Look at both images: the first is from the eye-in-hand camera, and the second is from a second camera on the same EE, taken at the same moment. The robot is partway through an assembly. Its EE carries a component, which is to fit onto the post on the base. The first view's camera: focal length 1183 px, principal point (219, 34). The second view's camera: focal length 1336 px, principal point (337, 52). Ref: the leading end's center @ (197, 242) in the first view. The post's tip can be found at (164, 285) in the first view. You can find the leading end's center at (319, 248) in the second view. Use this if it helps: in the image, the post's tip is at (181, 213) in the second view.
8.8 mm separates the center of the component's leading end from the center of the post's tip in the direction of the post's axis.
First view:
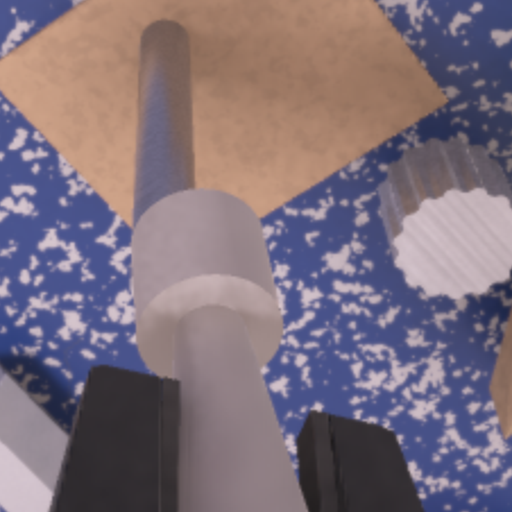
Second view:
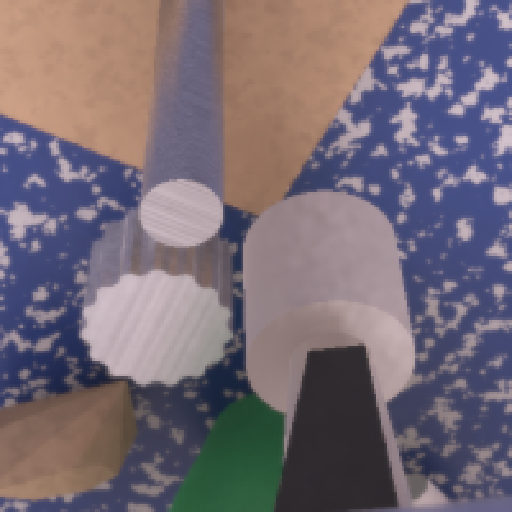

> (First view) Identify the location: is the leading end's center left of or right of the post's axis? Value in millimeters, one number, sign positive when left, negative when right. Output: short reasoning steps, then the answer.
Leading end at (197, 242), post at (164, 285)
Gap along the axis ≈ 8.8 mm
Pushed straight on, it lands at (195, 194)
Its miss has a component of 32.2 px right
Scale that way ≈ 8.74 px/mm
Offset = 32.2 / 8.74 = 3.7 mm
=> -3.7

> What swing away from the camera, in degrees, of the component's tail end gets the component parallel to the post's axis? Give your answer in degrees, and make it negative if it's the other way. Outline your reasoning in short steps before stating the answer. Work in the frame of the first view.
If it were straight, the component would be seen about 37° from end-on
It's seen about 38° from end-on
Its tail end leans 38 - 37 = 1° away from the camera, so its leading end points towards the camera
=> -1

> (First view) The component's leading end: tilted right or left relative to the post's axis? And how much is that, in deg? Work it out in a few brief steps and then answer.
Leading end at (197, 242)
30 mm back along its center line: (228, 464)
If it were straight, that would be at (206, 460)
The difference has a component of 22.6 px right
At about 12.06 px/mm, that's 22.6 / 12.06 = 1.9 mm
Its tail end leans asin(1.9 / 30) = 4° that way, so its leading end points left
=> left, 4°

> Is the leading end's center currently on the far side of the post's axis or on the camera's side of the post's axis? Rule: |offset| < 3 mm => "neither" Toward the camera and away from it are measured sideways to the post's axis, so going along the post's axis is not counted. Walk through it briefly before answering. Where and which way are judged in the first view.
The first view: leading end at (197, 242), post at (164, 285)
The second view: leading end at (319, 248), post at (181, 213)
Let g be the gap along the axis, d the offset away from the first view's camera, and s the offset to the right in the first view
s ≈ 3.7 mm
In the first view it looks -4.4 mm out along the axis: 0.62 g + 0.78 d - 0.02 s = -4.4
In the second view it looks 12.7 mm across the axis (right is positive): -0.86 d + 0.51 s = 12.7
Solving: g = 8.8 mm, d = -12.6 mm
=> camera's side
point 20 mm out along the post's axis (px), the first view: (164, 410)
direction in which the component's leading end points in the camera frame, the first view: [-0.10, -0.46, 0.88]
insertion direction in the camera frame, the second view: [-0.07, -0.50, 0.86]
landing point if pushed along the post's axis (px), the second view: (314, 191)

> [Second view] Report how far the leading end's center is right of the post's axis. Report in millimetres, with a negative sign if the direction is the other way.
13.0

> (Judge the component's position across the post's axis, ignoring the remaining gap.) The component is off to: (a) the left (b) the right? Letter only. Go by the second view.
b

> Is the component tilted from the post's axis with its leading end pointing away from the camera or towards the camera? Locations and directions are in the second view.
towards
